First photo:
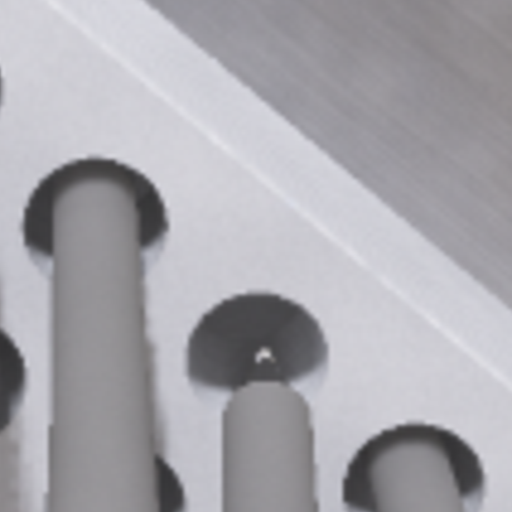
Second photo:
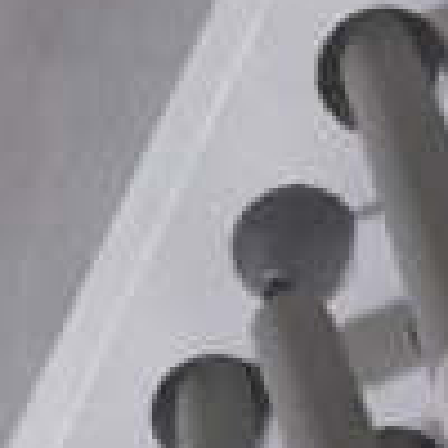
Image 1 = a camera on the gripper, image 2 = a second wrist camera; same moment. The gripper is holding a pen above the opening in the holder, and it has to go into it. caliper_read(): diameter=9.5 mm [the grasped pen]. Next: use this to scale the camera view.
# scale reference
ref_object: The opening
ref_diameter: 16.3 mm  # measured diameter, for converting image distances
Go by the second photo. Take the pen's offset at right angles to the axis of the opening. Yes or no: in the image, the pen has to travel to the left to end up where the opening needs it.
No
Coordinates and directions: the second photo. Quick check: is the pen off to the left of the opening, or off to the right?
It's off to the left.
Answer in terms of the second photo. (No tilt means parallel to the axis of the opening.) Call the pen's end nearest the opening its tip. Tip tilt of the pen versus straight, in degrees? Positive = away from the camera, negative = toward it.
-3°
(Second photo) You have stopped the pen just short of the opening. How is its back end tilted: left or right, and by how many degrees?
Right, 4°
